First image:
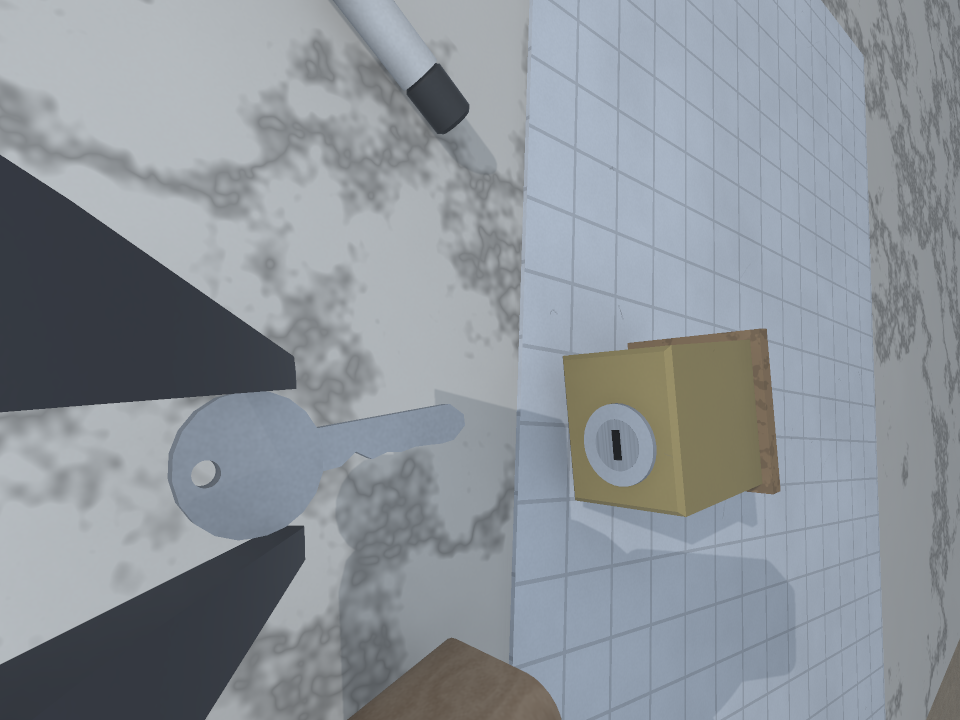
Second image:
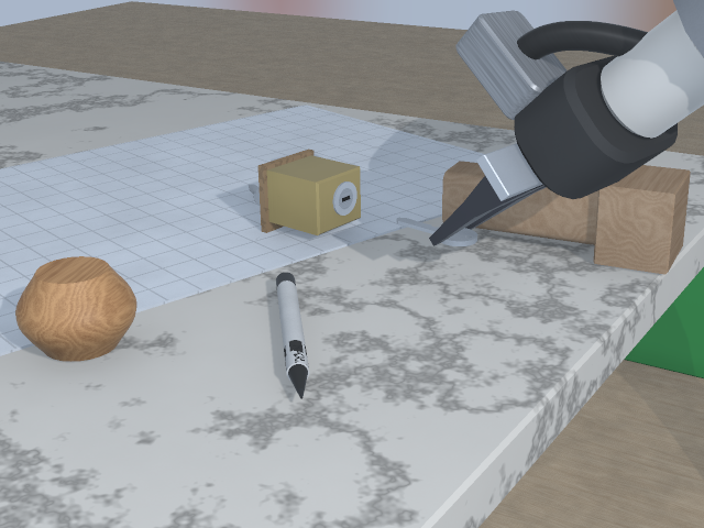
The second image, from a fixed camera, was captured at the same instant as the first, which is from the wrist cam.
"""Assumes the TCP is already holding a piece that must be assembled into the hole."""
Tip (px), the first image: x=461, y=419
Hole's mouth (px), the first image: x=616, y=445
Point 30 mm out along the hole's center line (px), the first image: x=533, y=465
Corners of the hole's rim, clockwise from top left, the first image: x=611, y=429, x=619, y=430, x=622, y=460, x=613, y=460
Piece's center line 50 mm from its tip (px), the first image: x=182, y=477
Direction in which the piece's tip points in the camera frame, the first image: [0.78, -0.11, 0.62]
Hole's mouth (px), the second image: x=345, y=198
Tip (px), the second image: x=397, y=219
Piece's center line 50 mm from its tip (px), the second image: x=471, y=240
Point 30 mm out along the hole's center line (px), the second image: x=384, y=208
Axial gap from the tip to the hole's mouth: 50 mm
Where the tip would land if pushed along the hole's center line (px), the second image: x=332, y=202
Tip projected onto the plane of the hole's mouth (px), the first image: x=615, y=395

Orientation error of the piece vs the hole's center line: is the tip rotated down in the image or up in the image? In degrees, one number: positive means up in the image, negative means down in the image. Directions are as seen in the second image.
+1

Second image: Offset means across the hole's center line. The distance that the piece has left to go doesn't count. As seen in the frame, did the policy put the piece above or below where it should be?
Below

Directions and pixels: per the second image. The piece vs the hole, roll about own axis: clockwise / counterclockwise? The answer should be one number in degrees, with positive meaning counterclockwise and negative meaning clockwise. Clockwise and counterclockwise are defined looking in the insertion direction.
-1

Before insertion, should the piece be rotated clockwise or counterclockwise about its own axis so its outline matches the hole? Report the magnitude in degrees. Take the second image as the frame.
Counterclockwise, 1 deg

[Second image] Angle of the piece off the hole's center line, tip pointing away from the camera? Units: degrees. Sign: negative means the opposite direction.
-3

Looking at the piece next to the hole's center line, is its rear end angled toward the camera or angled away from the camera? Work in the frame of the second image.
Away

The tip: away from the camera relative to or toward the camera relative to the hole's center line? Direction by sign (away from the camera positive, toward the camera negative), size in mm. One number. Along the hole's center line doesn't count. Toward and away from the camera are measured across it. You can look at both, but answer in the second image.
-12

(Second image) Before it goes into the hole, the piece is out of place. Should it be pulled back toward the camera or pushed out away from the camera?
Pushed out

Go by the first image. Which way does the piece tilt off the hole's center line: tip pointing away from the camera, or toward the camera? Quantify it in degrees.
Toward, 3 deg

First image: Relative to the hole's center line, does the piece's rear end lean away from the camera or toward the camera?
Away

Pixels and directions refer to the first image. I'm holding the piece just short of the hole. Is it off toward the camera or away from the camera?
It's off toward the camera.
